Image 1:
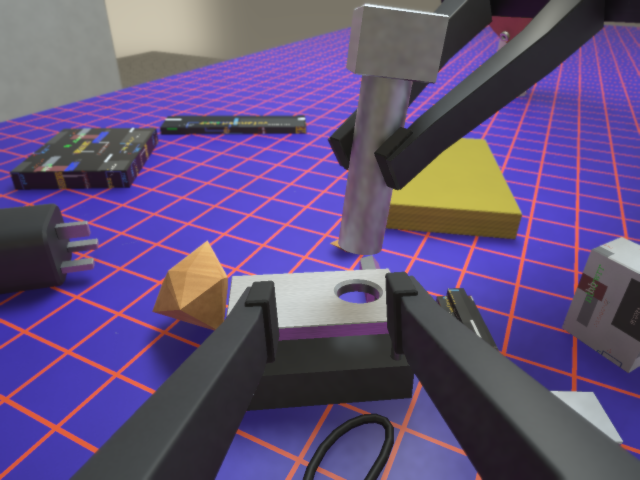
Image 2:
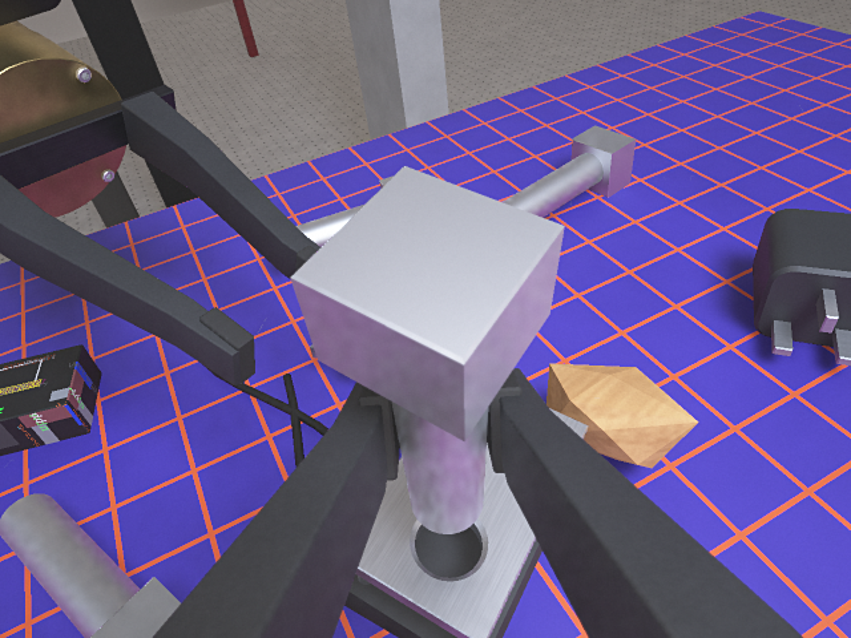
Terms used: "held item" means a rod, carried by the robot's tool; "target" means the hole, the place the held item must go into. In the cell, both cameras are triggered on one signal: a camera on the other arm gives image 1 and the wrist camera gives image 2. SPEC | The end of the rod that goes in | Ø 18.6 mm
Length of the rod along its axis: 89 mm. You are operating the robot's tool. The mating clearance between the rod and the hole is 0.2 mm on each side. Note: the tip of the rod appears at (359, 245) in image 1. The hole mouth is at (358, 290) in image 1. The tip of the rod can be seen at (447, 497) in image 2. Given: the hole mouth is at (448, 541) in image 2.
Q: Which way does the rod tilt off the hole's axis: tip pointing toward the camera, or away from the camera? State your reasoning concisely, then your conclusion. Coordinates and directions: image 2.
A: Tip at (447, 497)
50 mm back along its center line: (439, 394)
If it were straight, that would be at (458, 375)
The difference has a component of 20.0 px toward the camera
At about 4.16 px/mm, that's 20.0 / 4.16 = 4.8 mm
Its rear end leans asin(4.8 / 50) = 6° that way, so its tip points away from the camera
So: Away
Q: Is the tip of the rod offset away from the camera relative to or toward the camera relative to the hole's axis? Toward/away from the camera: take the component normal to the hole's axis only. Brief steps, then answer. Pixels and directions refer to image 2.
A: Image 2: tip at (447, 497), hole at (448, 541)
Image 1: tip at (359, 245), hole at (358, 290)
Let g be the gap along the axis, d the offset away from image 2's camera, and s the offset to the right in image 2
s ≈ -1.7 mm
In image 2 it looks 10.3 mm out along the axis: 0.4 g + 0.92 d + 0.01 s = 10.3
In image 1 it looks 18.9 mm out along the axis: 0.87 g - 0.28 d + 0.4 s = 18.9
Solving: g = 22.9 mm, d = 1.3 mm
So: Away
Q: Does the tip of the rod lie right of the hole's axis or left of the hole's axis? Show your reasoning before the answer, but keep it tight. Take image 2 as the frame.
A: Tip at (447, 497), hole at (448, 541)
Gap along the axis ≈ 22.8 mm
Pushed straight in, it lands at (443, 536)
Its miss has a component of 5.9 px left
Scale that way ≈ 3.59 px/mm
Offset = 5.9 / 3.59 = 1.6 mm
So: Left
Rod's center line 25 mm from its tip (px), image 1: (369, 188)
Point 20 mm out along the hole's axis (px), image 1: (359, 249)
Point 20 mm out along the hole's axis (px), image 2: (452, 508)
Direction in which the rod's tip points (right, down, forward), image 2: [0.05, 0.62, 0.78]
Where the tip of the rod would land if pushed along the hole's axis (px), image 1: (358, 292)
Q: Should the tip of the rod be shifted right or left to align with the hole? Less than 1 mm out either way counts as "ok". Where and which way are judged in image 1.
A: ok
